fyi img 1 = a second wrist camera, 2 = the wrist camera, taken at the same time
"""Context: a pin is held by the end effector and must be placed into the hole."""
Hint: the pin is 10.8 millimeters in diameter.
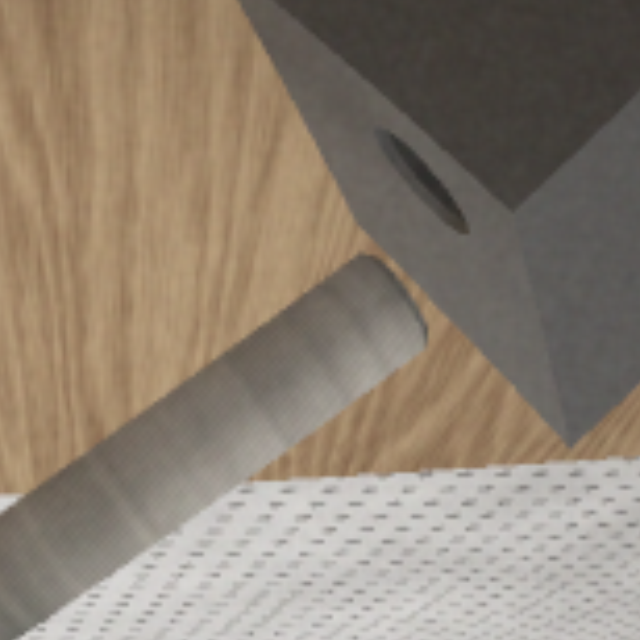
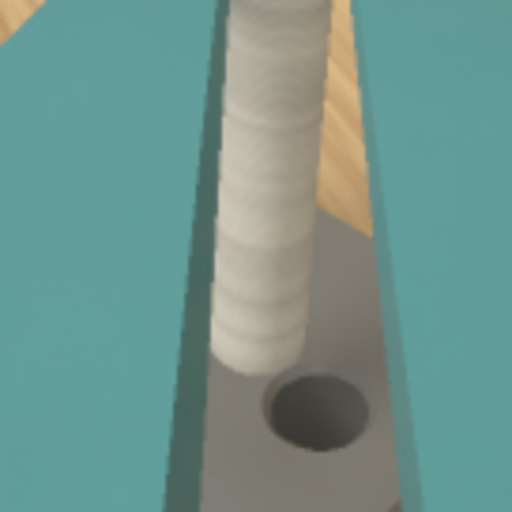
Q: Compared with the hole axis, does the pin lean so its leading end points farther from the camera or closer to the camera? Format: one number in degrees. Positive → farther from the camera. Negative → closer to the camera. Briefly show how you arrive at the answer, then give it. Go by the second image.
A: If it were straight, the pin would be seen about 49° from end-on
It's seen about 47° from end-on
Its tail end leans 49 - 47 = 2° closer to the camera, so its leading end points farther from the camera
Answer: 2
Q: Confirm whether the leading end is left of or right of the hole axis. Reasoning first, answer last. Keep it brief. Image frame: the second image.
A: Leading end at (255, 344), hole at (319, 404)
Gap along the axis ≈ 8.3 mm
Pushed straight in, it lands at (258, 405)
Its miss has a component of 60.7 px left
Scale that way ≈ 8.87 px/mm
Offset = 60.7 / 8.87 = 6.8 mm
Answer: Left
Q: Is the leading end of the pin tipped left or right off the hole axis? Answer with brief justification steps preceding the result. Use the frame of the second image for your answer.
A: Leading end at (255, 344)
30 mm back along its center line: (271, 111)
If it were straight, that would be at (241, 106)
The difference has a component of 30.0 px right
At about 9.51 px/mm, that's 30.0 / 9.51 = 3.2 mm
Its tail end leans asin(3.2 / 30) = 6° that way, so its leading end points left
Answer: Left
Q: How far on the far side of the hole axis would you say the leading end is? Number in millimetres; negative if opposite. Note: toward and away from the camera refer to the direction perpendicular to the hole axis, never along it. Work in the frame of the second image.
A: 0.1
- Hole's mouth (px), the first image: (421, 180)
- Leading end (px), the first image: (399, 295)
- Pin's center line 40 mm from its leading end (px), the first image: (53, 544)
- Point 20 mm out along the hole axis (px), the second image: (313, 253)
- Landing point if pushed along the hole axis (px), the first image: (463, 236)
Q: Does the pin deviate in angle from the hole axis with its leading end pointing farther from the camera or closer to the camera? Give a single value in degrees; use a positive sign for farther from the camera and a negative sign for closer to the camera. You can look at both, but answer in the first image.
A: 3
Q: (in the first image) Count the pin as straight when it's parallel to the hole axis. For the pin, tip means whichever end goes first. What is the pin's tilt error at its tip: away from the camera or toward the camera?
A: The tip is off by 3° away from the camera.
